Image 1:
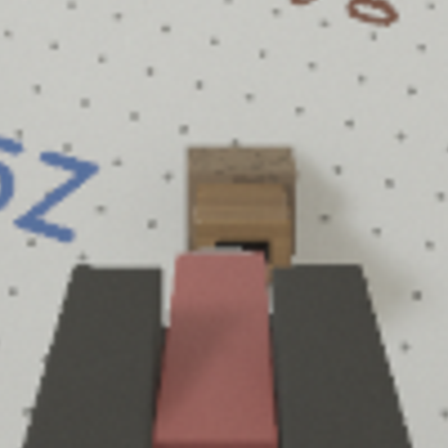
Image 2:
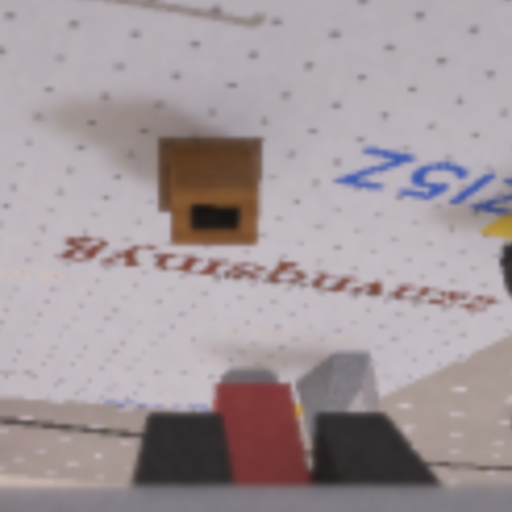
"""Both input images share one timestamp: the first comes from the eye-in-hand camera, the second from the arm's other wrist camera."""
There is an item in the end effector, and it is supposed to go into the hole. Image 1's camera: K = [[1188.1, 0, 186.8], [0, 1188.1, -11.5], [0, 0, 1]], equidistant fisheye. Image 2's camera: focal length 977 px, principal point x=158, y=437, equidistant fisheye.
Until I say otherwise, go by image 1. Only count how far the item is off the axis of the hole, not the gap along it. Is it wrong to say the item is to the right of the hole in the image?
Yes
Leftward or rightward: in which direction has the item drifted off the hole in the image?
Leftward
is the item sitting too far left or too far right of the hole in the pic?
too far left
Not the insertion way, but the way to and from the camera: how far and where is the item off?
10 mm too close to the camera
